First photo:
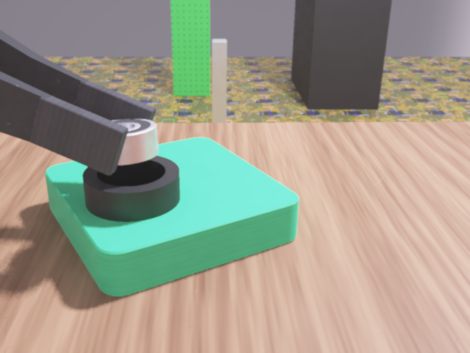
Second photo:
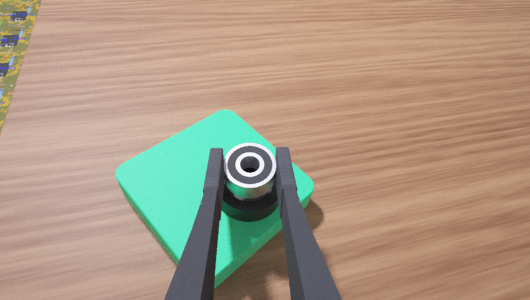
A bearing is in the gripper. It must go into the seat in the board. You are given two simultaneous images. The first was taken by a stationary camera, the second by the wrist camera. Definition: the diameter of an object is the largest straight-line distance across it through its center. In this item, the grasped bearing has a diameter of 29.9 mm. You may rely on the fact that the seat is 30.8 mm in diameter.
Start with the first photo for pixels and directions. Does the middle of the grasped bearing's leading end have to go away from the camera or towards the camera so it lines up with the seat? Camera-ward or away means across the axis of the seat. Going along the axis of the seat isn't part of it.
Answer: towards
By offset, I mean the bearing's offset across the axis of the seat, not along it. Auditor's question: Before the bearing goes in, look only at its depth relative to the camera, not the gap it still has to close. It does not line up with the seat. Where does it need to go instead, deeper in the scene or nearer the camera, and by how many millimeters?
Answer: Nearer the camera, 1.5 mm
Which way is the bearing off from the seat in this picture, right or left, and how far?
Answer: Left, 2.2 mm
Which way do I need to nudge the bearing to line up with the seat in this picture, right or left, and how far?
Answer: Right, 2.2 mm
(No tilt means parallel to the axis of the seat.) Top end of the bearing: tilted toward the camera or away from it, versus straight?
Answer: Away
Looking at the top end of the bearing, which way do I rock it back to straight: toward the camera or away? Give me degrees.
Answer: Toward the camera, 5°
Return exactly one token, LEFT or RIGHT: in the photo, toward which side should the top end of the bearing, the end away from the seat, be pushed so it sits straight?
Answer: RIGHT
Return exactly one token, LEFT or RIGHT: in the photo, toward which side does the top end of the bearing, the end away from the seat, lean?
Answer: LEFT
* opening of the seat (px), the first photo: (131, 171)
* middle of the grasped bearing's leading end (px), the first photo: (125, 154)
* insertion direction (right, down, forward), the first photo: [-0.01, 0.91, 0.41]
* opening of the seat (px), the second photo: (249, 179)
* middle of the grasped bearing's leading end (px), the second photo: (249, 175)
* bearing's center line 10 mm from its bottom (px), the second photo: (249, 166)
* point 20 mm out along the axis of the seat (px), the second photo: (252, 160)
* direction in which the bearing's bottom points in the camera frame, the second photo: [-0.04, 0.57, 0.82]
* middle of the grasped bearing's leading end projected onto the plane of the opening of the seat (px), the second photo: (248, 183)
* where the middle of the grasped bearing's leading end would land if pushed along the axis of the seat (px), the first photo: (126, 170)
